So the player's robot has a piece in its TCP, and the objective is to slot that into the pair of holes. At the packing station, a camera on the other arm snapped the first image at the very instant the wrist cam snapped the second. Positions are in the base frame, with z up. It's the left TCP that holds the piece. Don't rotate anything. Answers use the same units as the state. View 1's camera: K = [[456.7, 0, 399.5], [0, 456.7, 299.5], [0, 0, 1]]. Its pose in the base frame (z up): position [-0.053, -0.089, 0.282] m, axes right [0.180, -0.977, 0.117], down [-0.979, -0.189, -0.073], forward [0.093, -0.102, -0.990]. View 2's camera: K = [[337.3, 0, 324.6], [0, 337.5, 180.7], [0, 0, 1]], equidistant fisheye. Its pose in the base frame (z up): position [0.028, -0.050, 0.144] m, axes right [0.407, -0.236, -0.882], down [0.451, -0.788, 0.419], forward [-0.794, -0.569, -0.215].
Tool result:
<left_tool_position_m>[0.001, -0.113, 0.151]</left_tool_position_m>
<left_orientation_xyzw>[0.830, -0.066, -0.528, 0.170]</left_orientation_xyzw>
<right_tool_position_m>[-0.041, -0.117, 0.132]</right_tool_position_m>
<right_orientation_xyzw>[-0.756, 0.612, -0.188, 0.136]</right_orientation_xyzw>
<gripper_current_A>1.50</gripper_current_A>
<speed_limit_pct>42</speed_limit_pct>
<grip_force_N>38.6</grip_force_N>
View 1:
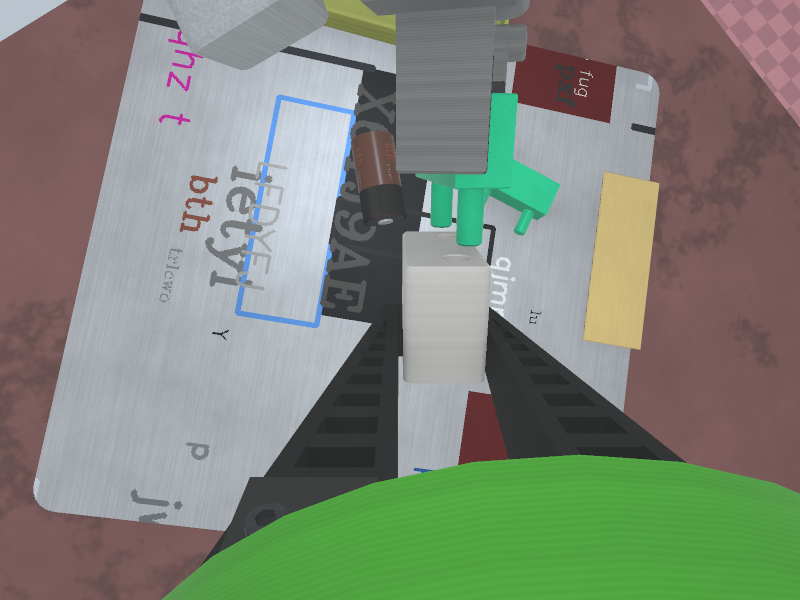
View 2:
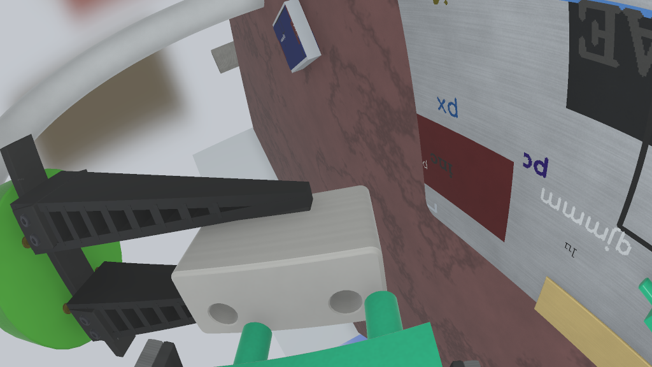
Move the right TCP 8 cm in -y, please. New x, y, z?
[-0.041, -0.197, 0.132]
